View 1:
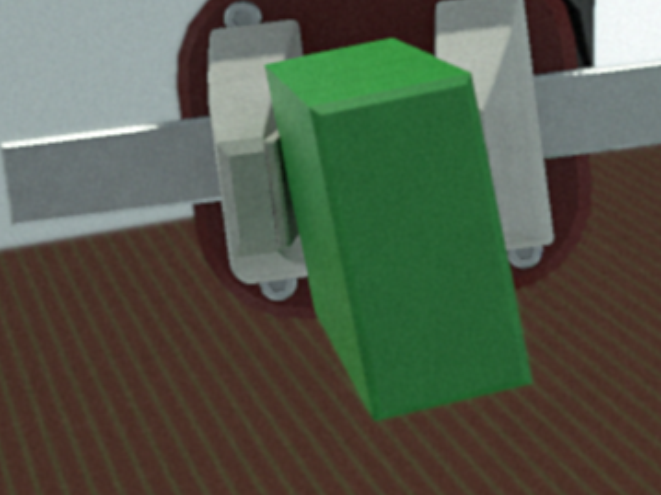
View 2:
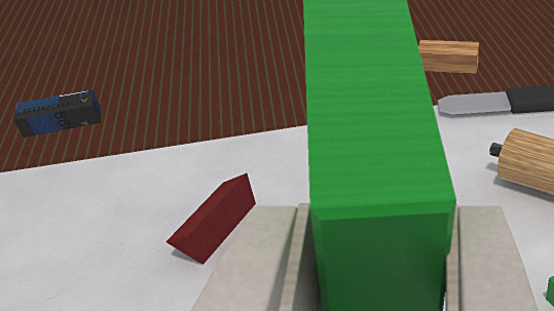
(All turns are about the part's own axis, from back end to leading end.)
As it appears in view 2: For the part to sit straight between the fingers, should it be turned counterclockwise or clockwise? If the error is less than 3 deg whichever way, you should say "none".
Counterclockwise

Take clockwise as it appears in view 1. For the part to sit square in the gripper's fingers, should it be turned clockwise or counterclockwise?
Clockwise

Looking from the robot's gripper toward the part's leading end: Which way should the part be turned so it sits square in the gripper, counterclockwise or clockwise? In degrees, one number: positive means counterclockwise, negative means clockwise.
4

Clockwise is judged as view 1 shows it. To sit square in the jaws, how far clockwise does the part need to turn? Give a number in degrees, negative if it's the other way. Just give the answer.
4
